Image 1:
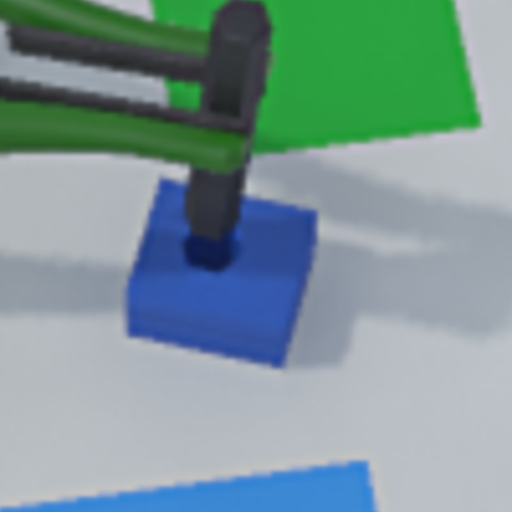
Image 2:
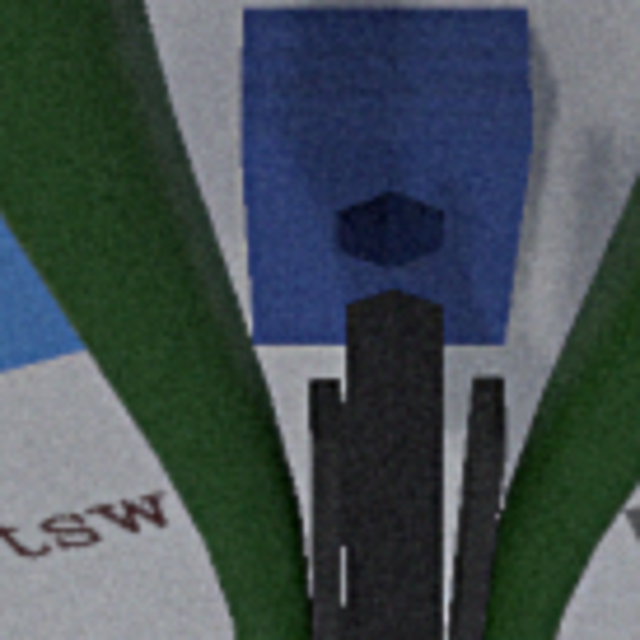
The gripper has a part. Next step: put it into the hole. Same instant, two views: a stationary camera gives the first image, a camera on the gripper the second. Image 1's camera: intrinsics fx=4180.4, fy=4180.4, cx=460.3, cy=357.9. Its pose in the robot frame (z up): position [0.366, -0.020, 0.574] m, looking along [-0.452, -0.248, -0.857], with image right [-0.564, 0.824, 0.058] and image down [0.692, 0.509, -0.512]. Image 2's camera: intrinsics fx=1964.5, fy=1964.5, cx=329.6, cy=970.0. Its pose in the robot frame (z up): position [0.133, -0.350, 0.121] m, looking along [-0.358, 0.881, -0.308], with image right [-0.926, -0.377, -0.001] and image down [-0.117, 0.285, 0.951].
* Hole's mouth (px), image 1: [211, 246]
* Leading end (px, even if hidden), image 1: [210, 217]
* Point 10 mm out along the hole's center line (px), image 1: [211, 212]
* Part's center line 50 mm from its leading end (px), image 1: [239, 43]
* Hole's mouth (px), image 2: [390, 235]
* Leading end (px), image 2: [393, 315]
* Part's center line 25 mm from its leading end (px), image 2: [392, 601]
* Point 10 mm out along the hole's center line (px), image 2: [391, 338]
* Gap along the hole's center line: 8 mm
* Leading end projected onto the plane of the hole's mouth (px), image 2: [392, 234]
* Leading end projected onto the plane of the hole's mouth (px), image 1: [210, 244]

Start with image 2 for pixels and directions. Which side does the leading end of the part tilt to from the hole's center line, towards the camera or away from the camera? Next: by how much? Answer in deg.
Towards, 5 deg

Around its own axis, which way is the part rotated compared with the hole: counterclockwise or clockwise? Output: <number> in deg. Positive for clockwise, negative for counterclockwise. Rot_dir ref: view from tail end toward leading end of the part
0

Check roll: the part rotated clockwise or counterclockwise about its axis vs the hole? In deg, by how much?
0 deg

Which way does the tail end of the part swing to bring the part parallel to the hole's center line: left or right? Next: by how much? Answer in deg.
Right, 1 deg
